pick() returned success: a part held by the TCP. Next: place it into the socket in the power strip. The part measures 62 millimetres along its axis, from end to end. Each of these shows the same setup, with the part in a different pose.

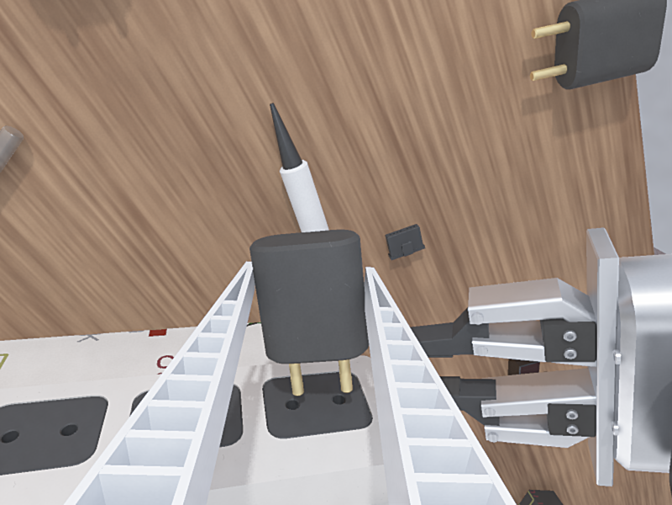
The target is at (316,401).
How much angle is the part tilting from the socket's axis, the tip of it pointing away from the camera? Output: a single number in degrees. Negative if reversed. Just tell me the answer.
-11

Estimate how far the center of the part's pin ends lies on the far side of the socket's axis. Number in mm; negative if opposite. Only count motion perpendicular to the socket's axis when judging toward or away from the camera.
-3

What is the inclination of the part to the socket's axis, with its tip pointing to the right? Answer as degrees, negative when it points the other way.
+10

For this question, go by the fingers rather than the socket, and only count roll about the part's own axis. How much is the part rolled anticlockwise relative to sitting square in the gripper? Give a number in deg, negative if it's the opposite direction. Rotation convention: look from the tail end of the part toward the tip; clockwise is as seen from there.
-4

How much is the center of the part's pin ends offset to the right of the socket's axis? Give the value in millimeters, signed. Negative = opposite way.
+2

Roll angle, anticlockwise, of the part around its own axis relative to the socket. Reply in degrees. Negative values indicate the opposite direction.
-15

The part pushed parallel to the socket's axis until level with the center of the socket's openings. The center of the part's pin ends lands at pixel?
(321,408)

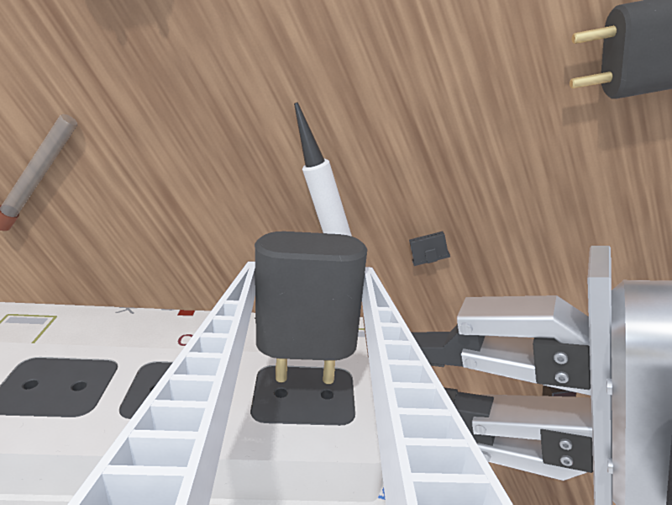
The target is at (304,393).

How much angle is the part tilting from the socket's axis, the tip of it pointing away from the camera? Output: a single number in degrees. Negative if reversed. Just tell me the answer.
0

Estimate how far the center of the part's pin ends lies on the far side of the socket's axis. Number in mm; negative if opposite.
0

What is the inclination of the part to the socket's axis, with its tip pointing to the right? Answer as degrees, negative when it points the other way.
0

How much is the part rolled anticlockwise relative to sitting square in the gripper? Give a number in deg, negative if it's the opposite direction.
0

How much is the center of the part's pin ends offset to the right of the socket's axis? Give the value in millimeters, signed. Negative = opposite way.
0

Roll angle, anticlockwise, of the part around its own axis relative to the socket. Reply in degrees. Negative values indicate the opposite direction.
0

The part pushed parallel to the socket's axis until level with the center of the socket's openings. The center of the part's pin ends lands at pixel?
(304,393)

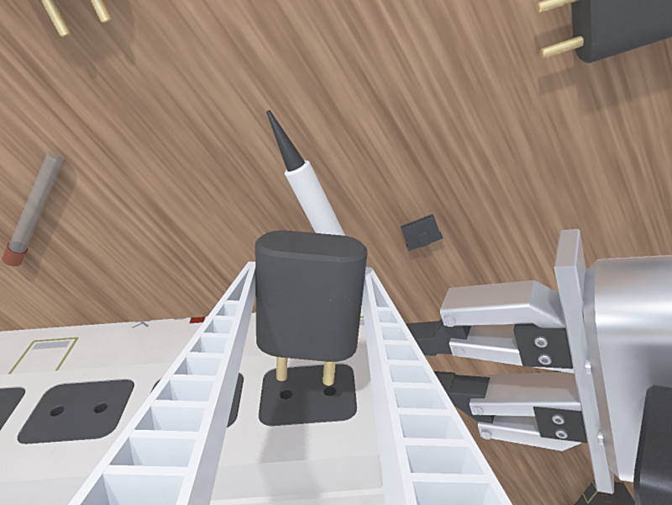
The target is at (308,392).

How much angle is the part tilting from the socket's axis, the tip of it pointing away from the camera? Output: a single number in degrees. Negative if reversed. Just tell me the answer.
-3

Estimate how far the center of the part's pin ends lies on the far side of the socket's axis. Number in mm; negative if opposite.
-7

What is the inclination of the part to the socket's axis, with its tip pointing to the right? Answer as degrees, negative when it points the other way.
-8

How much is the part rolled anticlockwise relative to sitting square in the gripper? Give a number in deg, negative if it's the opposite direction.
-5

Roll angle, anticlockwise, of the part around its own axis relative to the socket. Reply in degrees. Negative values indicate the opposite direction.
-6

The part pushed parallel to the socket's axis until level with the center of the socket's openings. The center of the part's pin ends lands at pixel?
(308,405)

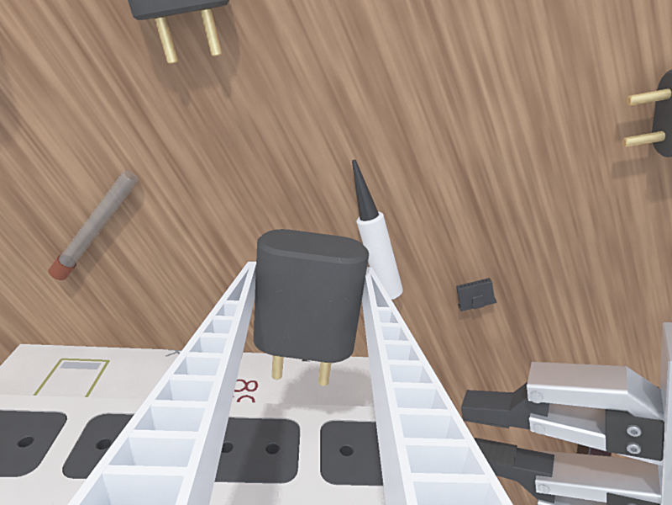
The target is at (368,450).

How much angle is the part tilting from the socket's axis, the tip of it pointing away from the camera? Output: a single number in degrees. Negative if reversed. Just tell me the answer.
0

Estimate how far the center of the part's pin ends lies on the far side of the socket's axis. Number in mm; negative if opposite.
+5

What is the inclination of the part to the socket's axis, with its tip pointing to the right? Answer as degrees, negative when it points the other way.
-2

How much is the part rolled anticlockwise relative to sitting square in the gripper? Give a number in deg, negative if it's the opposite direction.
-5

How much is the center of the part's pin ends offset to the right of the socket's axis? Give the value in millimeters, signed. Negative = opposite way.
-31

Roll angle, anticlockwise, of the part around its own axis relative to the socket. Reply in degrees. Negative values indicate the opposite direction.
-5

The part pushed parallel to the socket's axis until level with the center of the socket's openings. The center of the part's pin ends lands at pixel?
(297,433)

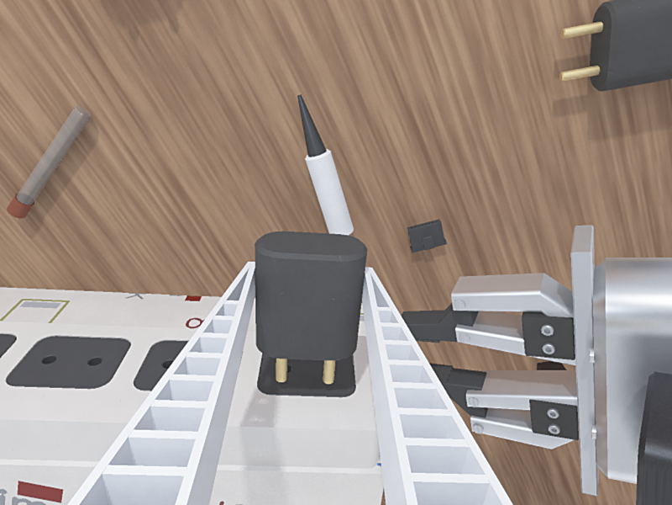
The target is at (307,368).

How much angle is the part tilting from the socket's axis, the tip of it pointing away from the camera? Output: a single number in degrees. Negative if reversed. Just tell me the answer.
0

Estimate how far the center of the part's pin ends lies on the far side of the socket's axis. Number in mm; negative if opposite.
-13

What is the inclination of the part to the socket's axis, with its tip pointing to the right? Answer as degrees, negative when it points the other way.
0

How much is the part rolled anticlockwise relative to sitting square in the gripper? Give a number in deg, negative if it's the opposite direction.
0

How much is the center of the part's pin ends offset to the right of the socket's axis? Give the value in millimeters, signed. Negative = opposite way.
-1

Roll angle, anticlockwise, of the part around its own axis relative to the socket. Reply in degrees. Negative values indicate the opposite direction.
0

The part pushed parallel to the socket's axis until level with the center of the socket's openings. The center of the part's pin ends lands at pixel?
(304,390)

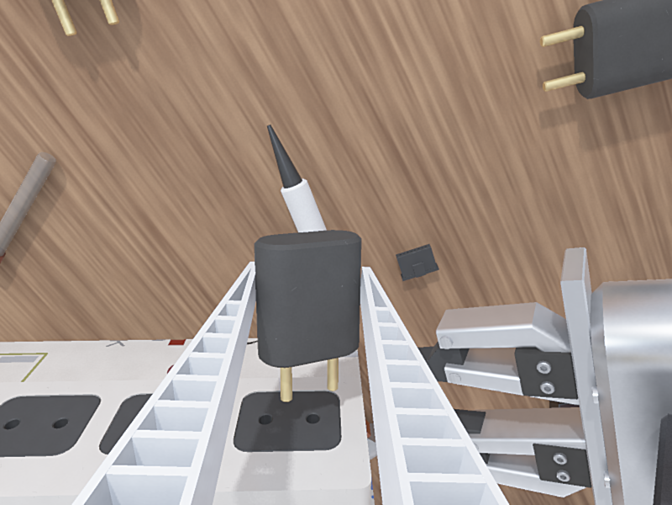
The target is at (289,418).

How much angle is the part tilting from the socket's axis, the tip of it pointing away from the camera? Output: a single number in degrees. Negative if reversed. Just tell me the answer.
-10

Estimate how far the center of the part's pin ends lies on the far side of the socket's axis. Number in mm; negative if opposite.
-3

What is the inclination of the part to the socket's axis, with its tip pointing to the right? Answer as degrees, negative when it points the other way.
-1

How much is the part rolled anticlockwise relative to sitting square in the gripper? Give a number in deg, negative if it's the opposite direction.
+22

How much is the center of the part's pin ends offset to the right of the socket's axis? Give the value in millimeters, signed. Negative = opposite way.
+9

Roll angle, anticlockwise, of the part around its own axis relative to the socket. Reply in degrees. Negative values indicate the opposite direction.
+23

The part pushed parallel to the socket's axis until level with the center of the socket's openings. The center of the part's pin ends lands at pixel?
(310,421)
